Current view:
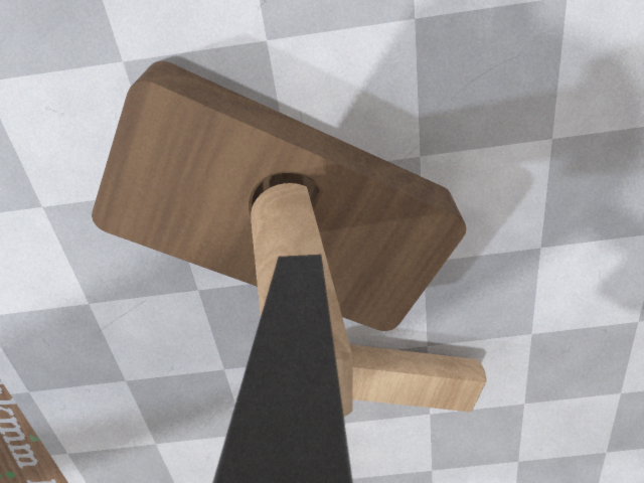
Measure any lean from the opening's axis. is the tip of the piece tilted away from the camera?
no
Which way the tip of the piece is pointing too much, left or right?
It points too much to the left.
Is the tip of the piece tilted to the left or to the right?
The tip is tilted to the left.
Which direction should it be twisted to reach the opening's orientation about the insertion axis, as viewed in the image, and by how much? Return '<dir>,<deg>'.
clockwise,28.4
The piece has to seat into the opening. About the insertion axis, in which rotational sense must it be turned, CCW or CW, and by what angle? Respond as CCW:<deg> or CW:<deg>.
CW:28.4
